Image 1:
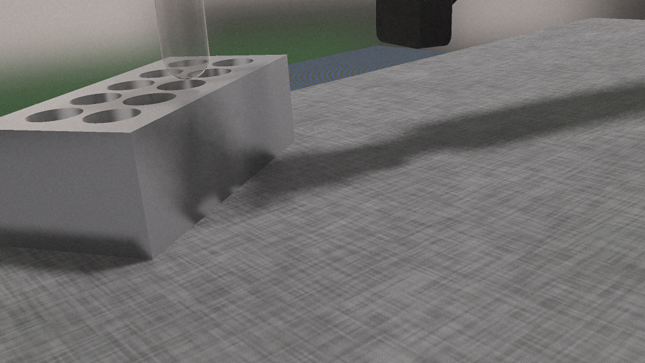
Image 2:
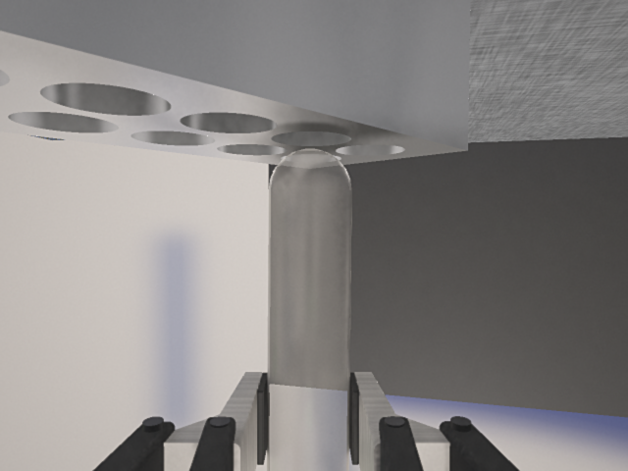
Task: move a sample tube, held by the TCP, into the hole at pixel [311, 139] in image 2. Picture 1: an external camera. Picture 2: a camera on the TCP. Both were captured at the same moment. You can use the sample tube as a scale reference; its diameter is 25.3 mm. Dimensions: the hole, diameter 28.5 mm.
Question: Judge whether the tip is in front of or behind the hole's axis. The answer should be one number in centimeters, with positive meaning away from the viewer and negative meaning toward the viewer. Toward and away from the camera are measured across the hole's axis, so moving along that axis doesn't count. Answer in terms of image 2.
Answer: -2.26
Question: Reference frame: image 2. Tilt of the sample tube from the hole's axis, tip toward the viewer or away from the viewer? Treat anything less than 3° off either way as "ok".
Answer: ok
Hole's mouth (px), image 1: [149, 98]
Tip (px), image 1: [188, 78]
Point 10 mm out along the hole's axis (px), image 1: [146, 80]
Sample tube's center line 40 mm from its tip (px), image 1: [179, 3]
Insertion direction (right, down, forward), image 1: [0.07, 0.94, 0.34]
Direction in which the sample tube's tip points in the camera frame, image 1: [0.06, 0.94, 0.33]
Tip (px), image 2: [310, 150]
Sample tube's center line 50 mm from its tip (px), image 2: [309, 313]
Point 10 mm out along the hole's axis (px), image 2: [310, 167]
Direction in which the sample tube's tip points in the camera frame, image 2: [0.01, -1.00, -0.02]
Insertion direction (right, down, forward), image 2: [0.00, -1.00, -0.04]
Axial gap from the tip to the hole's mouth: 0.74 cm
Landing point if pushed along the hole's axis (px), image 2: [310, 125]
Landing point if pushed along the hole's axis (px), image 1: [190, 92]
